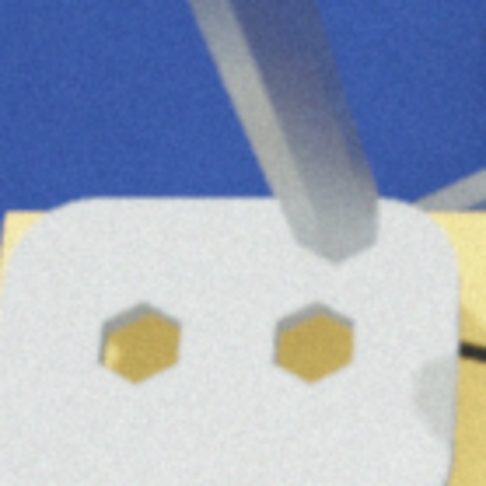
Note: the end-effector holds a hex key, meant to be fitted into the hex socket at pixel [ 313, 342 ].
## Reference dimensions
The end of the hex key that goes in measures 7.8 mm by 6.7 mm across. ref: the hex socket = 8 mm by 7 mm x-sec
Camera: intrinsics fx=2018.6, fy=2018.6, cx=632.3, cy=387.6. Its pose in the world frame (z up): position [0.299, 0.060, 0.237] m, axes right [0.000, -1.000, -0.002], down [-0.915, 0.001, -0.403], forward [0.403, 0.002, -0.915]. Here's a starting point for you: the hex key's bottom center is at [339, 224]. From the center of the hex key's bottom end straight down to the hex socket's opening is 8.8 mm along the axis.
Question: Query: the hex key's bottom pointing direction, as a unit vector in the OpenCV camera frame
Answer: [0.01, 0.31, 0.95]
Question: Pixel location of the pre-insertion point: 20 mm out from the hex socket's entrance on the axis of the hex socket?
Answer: [275, 230]
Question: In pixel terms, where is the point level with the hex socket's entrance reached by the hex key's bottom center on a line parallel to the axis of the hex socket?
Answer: [352, 273]
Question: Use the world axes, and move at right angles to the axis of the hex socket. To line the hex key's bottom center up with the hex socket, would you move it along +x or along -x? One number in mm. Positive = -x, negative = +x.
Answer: +6.6
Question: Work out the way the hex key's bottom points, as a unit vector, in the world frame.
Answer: [0.10, -0.01, -0.99]
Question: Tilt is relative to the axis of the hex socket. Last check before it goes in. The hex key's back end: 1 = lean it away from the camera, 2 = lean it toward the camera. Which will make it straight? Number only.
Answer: 1
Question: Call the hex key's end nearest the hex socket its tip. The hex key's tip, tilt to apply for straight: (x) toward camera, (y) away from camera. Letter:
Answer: x
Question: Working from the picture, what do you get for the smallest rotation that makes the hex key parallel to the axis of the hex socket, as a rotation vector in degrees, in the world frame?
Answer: [0, 6, 0]
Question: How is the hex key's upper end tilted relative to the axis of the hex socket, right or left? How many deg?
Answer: 2° left
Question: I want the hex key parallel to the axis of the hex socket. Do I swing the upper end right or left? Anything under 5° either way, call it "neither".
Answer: neither
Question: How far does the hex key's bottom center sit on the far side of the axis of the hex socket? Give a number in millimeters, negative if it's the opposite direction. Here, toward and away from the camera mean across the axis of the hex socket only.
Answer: +5.3
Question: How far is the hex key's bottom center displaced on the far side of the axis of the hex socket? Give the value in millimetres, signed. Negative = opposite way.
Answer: +5.3
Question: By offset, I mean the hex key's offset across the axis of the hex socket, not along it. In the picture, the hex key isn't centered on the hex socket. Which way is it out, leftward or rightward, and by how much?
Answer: Rightward, 4.9 mm
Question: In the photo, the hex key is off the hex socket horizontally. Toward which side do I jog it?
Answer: The left side
